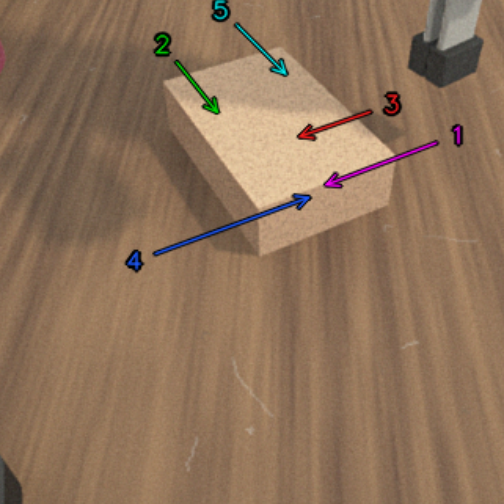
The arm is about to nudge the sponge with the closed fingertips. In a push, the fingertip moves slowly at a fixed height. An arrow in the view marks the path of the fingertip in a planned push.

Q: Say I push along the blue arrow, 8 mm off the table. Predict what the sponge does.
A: It slides, and turns counterclockwise by about 30° (seen from above).
